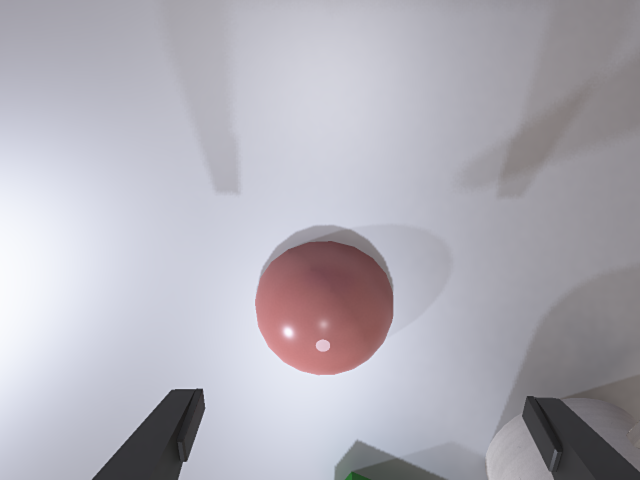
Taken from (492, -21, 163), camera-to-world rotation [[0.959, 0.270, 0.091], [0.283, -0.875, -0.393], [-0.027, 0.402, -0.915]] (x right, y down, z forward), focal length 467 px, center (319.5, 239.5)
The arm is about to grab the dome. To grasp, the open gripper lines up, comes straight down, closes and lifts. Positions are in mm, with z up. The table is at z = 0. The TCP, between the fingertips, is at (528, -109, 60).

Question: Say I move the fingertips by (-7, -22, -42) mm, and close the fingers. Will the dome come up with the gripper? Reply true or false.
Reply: false
